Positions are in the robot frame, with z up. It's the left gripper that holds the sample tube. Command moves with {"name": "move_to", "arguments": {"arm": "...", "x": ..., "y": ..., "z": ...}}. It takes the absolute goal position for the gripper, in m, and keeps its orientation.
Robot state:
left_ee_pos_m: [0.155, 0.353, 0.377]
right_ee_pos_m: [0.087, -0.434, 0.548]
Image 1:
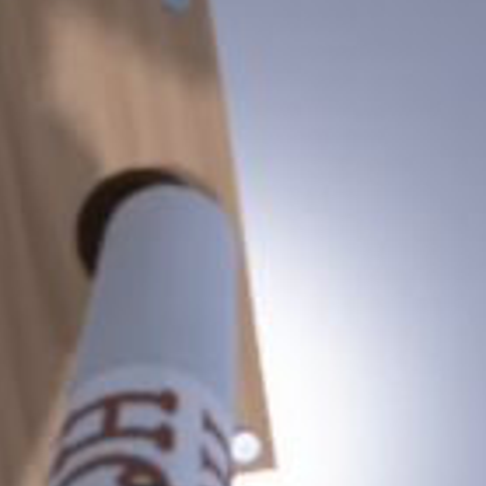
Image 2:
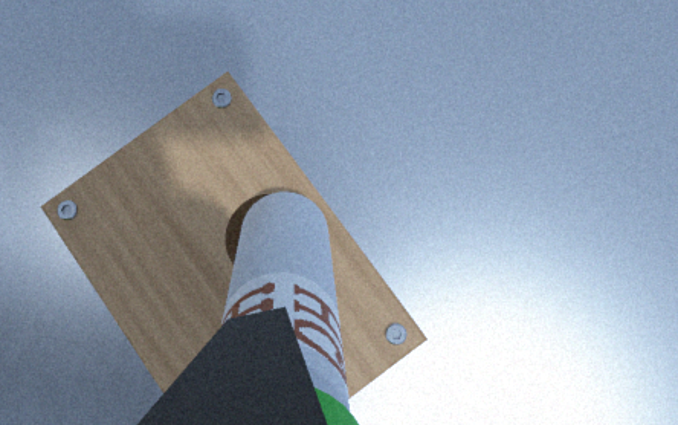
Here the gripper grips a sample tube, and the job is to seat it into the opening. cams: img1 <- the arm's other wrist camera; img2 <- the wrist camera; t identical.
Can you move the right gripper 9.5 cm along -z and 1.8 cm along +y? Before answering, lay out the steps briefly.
Now at [0.087, -0.434, 0.548]
Move by [0.000, 0.018, -0.095]
x: 0.087 + 0.000 = 0.087
y: -0.434 + 0.018 = -0.416
z: 0.548 - 0.095 = 0.453
So: {"name": "move_to", "arguments": {"arm": "right", "x": 0.087, "y": -0.416, "z": 0.453}}
